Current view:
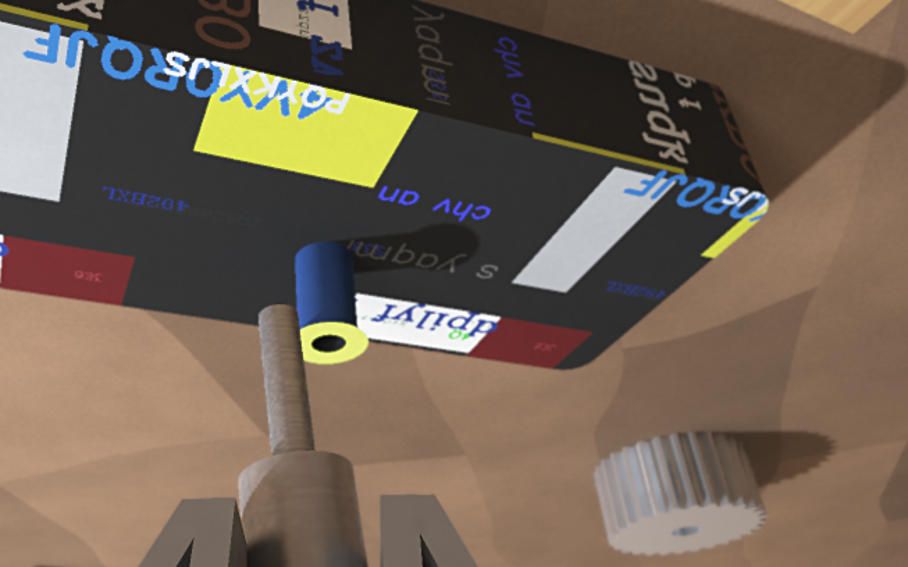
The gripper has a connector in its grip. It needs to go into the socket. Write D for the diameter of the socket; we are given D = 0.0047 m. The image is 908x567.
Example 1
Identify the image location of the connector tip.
(277, 310)
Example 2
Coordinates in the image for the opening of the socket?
(328, 343)
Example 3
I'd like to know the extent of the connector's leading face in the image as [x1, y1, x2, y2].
[263, 302, 291, 318]
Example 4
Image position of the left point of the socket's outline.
(311, 344)
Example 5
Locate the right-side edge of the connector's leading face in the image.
(291, 309)
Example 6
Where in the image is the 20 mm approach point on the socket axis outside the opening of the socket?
(336, 486)
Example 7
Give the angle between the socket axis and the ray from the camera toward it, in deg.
59°
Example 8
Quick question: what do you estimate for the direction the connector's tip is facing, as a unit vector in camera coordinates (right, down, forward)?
[-0.13, -0.83, 0.54]
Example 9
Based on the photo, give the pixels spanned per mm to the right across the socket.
7.6
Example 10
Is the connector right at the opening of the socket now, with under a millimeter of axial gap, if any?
No
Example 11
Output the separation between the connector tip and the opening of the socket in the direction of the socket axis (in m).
0.0107 m
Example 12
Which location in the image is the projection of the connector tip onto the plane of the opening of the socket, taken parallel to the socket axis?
(276, 227)
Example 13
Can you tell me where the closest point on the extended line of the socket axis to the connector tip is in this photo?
(332, 416)
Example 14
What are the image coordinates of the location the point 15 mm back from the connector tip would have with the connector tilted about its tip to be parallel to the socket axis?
(280, 446)
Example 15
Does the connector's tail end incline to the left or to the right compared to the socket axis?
Right
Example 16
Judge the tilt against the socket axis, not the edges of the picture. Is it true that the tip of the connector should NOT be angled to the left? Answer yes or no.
yes
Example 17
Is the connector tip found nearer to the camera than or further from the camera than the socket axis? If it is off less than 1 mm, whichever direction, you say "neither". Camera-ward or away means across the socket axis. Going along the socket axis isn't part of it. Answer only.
Nearer
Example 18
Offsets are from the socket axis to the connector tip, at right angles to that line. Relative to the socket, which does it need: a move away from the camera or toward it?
away
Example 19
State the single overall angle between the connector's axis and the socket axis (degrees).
4°
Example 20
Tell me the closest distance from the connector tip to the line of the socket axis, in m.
0.0252 m
